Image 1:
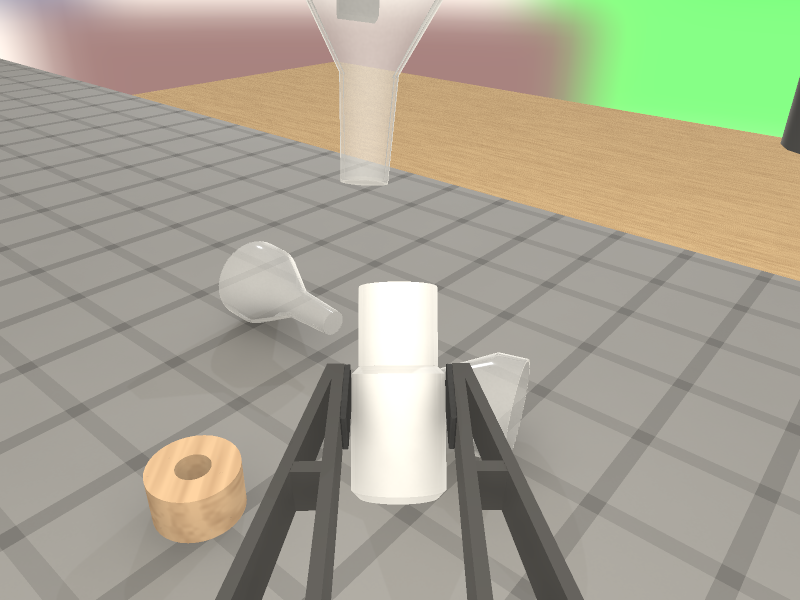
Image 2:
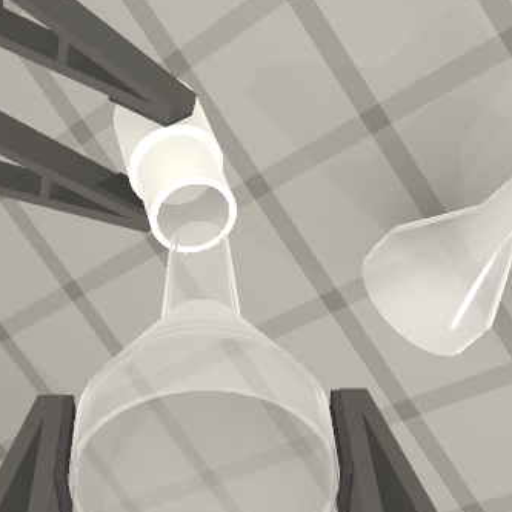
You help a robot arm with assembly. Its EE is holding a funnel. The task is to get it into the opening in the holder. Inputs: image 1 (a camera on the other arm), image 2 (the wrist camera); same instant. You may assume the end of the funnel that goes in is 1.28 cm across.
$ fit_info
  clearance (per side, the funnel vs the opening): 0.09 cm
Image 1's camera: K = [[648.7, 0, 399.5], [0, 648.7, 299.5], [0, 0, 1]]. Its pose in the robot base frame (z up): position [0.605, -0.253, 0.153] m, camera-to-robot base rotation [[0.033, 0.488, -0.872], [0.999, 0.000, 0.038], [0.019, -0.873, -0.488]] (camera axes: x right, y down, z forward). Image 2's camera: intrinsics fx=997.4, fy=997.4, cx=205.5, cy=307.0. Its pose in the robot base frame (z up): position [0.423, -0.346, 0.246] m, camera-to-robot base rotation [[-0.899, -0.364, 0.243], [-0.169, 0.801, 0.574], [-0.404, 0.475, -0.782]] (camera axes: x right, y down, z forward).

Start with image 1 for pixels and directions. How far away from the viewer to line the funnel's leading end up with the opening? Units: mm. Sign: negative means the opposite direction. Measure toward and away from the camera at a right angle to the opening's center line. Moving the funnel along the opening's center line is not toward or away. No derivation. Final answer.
4.7
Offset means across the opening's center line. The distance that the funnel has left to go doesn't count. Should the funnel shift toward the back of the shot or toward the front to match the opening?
Toward the back
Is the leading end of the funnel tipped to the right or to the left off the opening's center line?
Left
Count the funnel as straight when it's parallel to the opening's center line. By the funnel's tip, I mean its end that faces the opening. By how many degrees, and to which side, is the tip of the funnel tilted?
3° to the left
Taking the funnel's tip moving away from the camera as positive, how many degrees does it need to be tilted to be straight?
-10°
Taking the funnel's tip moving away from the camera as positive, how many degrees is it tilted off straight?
10°
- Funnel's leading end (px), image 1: (364, 182)
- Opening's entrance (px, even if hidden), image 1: (397, 287)
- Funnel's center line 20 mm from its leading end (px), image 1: (368, 88)
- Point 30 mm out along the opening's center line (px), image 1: (397, 155)
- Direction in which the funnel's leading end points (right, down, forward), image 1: [-0.05, 1.00, 0.06]
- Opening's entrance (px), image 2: (193, 215)
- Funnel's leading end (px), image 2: (199, 245)
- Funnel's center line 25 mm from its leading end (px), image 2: (201, 339)
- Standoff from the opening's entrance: 22.2 mm
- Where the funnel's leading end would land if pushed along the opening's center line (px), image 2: (176, 181)
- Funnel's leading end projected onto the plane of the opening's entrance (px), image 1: (364, 284)
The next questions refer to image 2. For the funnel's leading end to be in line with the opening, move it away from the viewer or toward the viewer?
Away
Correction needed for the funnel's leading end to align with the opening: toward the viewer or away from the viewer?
Away
